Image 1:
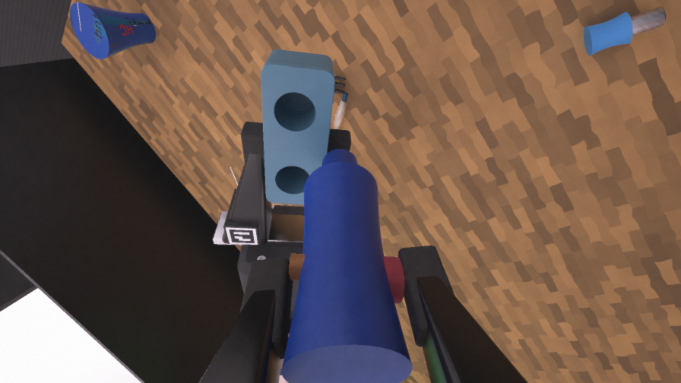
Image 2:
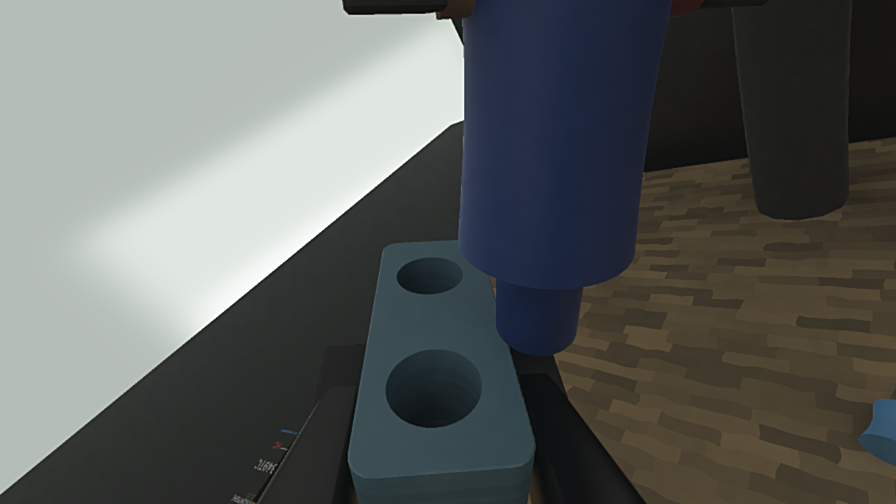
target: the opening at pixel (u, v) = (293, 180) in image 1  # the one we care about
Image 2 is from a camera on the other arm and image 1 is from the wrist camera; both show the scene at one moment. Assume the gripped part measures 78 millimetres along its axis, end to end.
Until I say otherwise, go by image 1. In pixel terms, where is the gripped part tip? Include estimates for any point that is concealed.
[339, 163]
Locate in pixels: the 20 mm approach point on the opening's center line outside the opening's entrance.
[289, 211]
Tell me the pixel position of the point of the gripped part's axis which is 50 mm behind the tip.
[343, 262]
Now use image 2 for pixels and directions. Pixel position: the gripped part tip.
[535, 327]
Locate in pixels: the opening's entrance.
[433, 384]
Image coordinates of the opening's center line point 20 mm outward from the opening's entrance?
[427, 280]
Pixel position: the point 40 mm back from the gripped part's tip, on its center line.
[553, 102]
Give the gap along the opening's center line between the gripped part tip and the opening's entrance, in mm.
0 mm
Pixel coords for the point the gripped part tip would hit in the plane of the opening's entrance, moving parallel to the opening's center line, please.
[534, 329]
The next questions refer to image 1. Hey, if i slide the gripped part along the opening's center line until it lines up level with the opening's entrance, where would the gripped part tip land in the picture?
[339, 162]
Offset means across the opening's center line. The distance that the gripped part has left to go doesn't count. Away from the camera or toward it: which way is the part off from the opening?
toward
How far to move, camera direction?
10 mm away from the camera.
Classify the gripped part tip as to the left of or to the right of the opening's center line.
right
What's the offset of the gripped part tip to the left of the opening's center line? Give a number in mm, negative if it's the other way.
-20
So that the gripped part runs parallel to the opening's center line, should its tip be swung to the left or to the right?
left
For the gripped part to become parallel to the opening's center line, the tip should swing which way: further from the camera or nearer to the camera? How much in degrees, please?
further, 1°
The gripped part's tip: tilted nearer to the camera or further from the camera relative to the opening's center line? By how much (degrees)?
nearer, 1°
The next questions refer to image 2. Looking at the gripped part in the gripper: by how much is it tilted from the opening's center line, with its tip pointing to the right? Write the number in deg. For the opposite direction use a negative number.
2
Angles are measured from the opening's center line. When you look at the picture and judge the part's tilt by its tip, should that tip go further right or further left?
The tip should go further left.
